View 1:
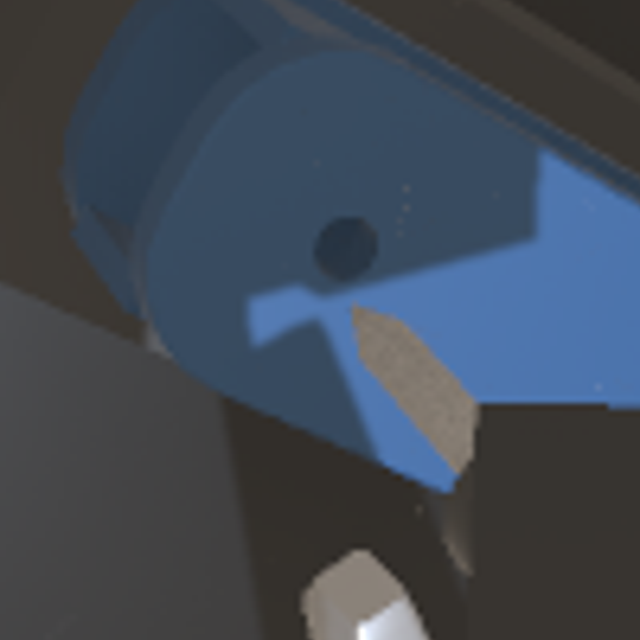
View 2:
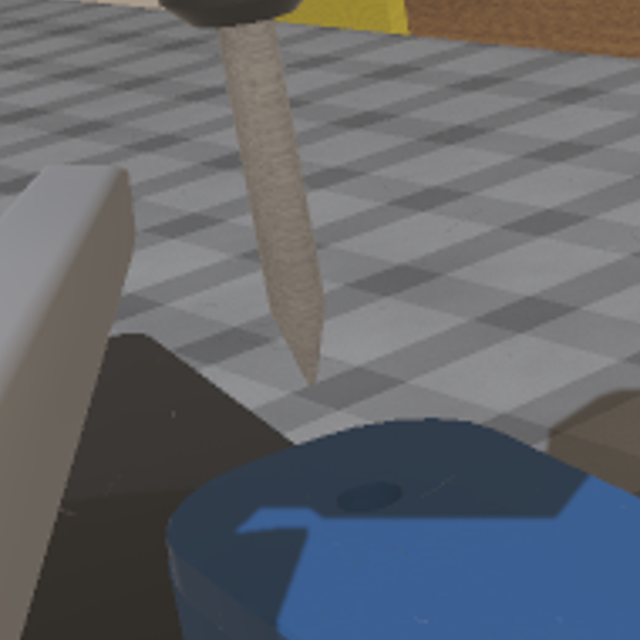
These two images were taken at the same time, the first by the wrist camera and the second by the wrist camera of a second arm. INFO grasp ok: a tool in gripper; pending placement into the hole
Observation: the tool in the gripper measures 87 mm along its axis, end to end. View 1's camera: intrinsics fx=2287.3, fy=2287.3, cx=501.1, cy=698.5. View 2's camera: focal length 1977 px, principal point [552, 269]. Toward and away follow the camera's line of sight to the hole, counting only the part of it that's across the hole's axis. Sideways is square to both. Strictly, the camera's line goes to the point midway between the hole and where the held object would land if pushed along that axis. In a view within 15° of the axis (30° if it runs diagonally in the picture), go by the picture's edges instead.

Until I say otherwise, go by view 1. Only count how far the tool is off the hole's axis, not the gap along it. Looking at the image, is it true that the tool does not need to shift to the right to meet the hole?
No
